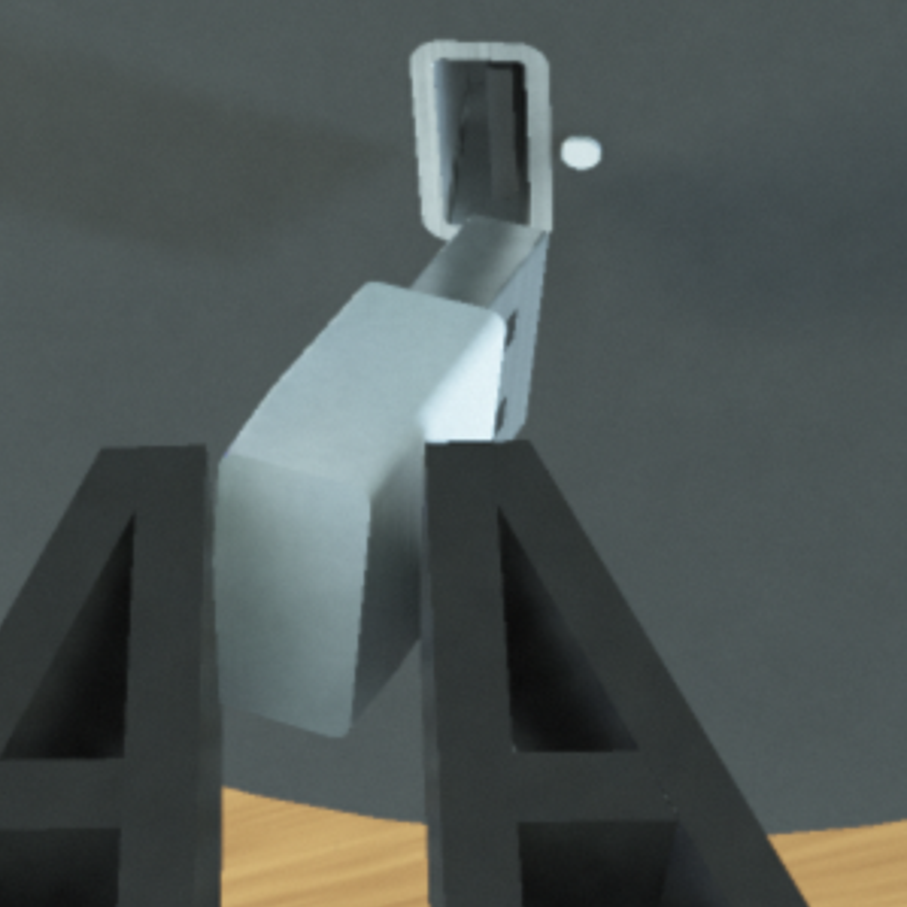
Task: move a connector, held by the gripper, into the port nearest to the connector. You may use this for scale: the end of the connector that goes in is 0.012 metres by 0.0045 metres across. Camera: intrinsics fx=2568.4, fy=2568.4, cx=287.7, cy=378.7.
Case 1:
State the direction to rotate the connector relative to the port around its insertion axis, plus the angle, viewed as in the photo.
counterclockwise, 3.5°
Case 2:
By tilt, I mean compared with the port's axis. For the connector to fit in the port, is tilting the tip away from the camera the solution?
No
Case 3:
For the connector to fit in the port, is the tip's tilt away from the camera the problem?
Yes
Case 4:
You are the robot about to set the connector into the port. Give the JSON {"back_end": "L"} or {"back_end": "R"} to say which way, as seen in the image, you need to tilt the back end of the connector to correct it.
{"back_end": "R"}
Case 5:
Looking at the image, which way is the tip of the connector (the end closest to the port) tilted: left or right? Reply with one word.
right
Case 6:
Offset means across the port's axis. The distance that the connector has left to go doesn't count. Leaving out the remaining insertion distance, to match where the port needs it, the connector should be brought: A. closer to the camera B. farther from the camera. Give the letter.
A
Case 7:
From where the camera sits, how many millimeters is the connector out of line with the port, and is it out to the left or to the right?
2.2 mm, to the right
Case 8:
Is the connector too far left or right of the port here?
right
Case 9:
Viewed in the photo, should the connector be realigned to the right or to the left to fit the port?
Left
